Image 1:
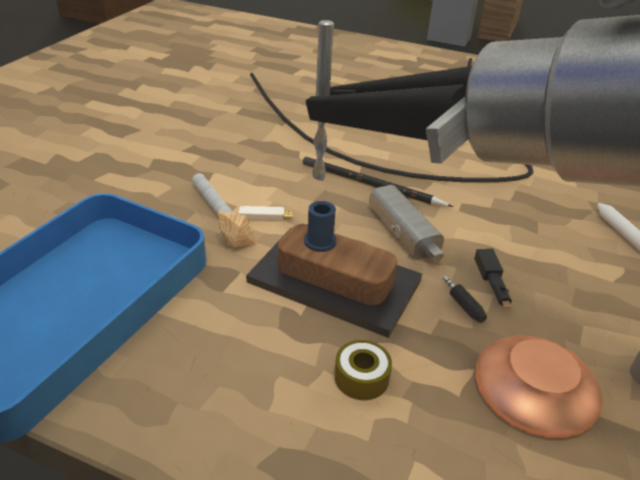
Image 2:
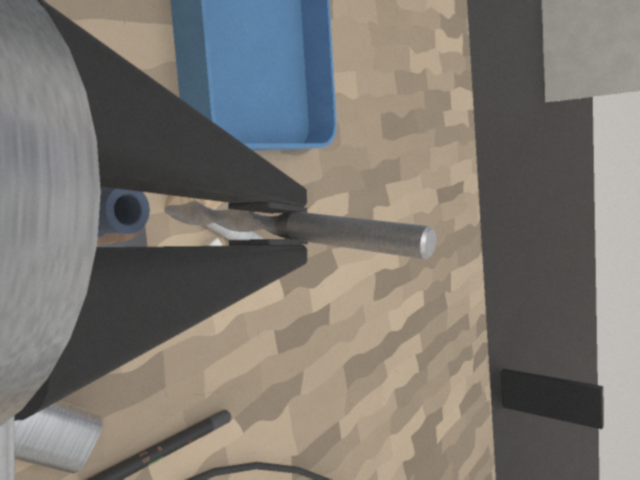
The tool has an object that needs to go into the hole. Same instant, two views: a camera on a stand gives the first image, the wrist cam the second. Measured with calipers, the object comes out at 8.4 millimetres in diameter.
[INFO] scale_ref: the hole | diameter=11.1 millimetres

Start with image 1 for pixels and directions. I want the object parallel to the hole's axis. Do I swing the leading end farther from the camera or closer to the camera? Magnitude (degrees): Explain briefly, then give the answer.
Leading end at (318, 178)
50 mm back along its center line: (322, 101)
If it were straight, that would be at (322, 105)
The difference has a component of 3.9 px farther from the camera
At about 0.74 px/mm, that's 3.9 / 0.74 = 5.3 mm
Its tail end leans asin(5.3 / 50) = 6° that way, so its leading end points closer to the camera
Answer: 6° farther
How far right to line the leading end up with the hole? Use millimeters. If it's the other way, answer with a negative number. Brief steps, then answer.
Leading end at (318, 178), hole at (322, 208)
Gap along the axis ≈ 21.1 mm
Pushed straight in, it lands at (317, 206)
Its miss has a component of 5.0 px left
Scale that way ≈ 1.53 px/mm
Offset = 5.0 / 1.53 = 3.3 mm
Answer: 3.3
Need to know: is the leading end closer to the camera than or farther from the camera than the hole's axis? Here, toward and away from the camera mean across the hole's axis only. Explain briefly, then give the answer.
Image 1: leading end at (318, 178), hole at (322, 208)
Image 2: leading end at (173, 210), hole at (128, 209)
Let g be the gap along the axis, d the offset away from image 1's camera, and s the offset to the right in image 1
s ≈ -3.3 mm
In image 1 it looks 18.7 mm out along the axis: 0.82 g + 0.57 d = 18.7
In image 2 it looks 0.3 mm across the axis (down is positive): 0.86 d + 0.52 s = 0.3
Solving: g = 21.2 mm, d = 2.3 mm
Answer: Farther
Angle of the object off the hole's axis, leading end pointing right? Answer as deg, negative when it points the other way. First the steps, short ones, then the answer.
Leading end at (318, 178)
50 mm back along its center line: (322, 101)
If it were straight, that would be at (322, 105)
The difference has a component of 0.0 px right
At about 1.71 px/mm, that's 0.0 / 1.71 = 0.0 mm
Its tail end leans asin(0.0 / 50) = 0° that way
Answer: 0
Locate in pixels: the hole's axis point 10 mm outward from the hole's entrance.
(322, 195)
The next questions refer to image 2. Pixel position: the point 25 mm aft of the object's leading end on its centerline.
(225, 216)
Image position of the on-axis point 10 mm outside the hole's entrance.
(144, 209)
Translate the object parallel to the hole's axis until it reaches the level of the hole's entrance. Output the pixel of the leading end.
(138, 210)
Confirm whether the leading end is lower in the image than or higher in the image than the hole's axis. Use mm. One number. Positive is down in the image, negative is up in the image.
0.3
